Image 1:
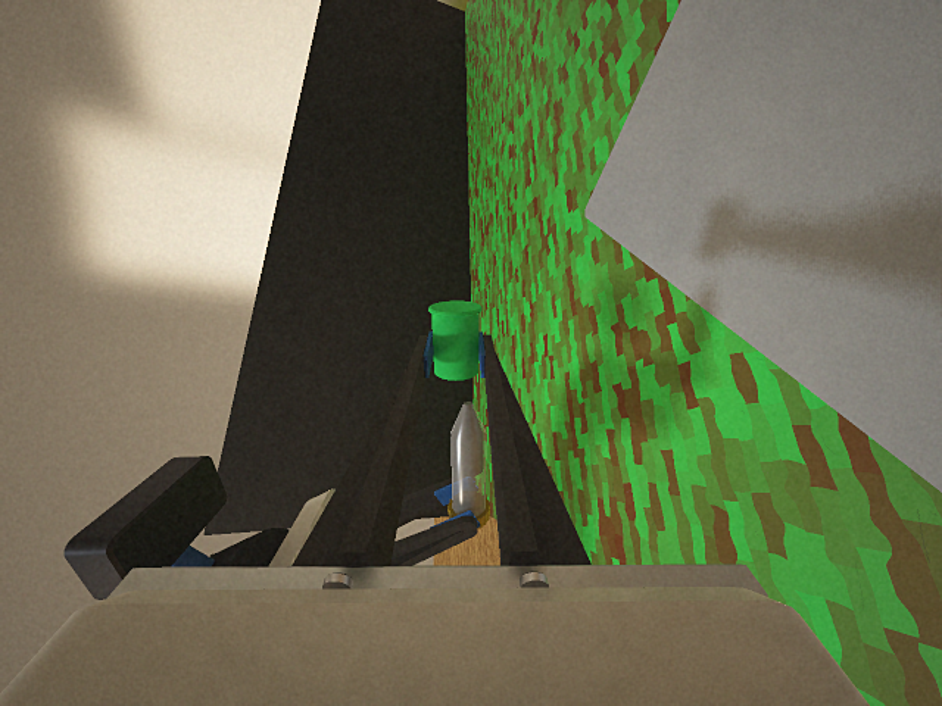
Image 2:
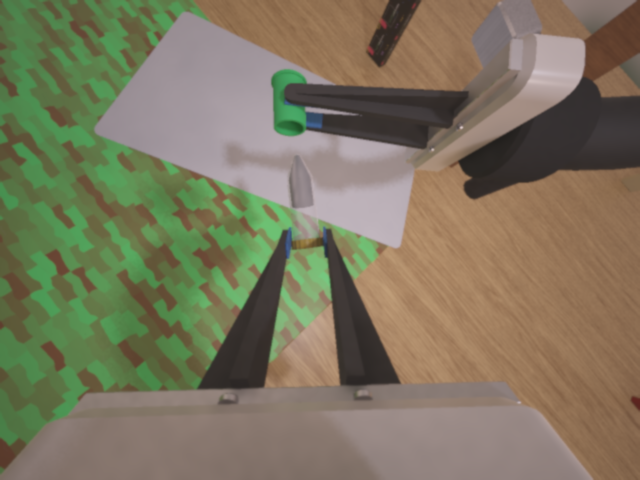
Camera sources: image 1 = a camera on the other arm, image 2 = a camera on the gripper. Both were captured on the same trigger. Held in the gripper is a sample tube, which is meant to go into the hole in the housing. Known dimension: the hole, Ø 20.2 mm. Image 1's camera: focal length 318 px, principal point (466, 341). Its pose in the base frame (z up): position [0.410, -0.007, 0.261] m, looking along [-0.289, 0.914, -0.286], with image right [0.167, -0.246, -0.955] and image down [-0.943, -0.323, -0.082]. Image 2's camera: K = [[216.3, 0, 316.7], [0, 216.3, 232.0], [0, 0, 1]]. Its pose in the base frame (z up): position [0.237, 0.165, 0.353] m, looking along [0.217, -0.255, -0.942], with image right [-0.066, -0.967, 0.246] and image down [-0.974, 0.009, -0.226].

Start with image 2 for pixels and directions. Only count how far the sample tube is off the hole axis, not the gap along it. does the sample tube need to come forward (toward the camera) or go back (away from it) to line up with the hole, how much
forward, 5.7 mm
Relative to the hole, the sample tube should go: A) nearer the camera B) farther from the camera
A
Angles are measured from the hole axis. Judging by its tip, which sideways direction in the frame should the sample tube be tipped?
Right
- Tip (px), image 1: (468, 403)
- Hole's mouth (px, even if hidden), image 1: (456, 370)
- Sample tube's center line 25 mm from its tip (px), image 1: (468, 445)
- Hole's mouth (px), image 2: (289, 128)
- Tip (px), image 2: (296, 155)
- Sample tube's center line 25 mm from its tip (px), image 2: (300, 187)
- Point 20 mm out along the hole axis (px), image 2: (290, 155)
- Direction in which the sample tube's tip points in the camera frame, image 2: [-0.12, -0.99, 0.04]
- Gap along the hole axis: 1.73 cm
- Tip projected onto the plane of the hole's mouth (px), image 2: (296, 132)
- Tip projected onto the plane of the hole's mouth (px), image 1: (468, 373)
